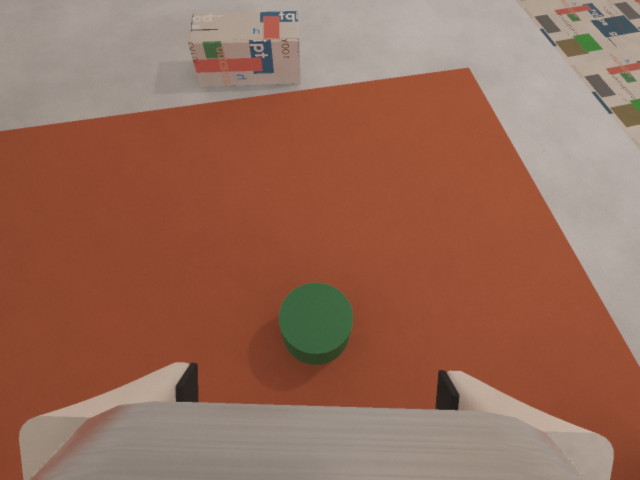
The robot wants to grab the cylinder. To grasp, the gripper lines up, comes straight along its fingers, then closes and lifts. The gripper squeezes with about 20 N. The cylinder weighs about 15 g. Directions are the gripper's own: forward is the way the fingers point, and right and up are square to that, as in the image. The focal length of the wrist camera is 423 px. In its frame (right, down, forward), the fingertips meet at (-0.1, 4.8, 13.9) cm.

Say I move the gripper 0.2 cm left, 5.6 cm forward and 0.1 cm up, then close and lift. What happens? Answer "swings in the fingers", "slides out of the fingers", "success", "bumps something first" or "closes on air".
success
